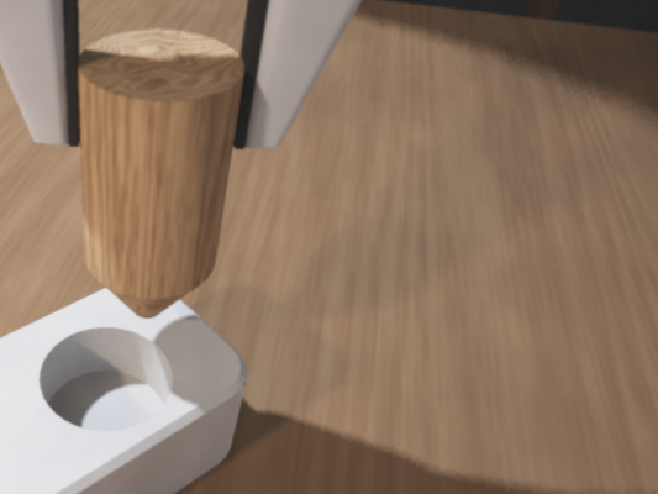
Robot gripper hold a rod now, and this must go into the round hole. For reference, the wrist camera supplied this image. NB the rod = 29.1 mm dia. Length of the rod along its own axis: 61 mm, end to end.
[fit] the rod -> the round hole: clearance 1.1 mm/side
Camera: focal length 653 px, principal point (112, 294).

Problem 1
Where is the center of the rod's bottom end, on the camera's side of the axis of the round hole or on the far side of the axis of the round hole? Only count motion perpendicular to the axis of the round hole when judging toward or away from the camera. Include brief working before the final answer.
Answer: Bottom at (146, 308), round hole at (105, 375)
Gap along the axis ≈ 9.3 mm
Pushed straight in, it lands at (145, 335)
Its miss has a component of 41.6 px away from the camera
Scale that way ≈ 3.13 px/mm
Offset = 41.6 / 3.13 = 13.3 mm
Answer: far side
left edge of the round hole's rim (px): (39, 373)
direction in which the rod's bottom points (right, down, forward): [0.00, 0.72, 0.69]
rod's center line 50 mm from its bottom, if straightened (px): (158, 119)
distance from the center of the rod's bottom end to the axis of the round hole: 16.1 mm
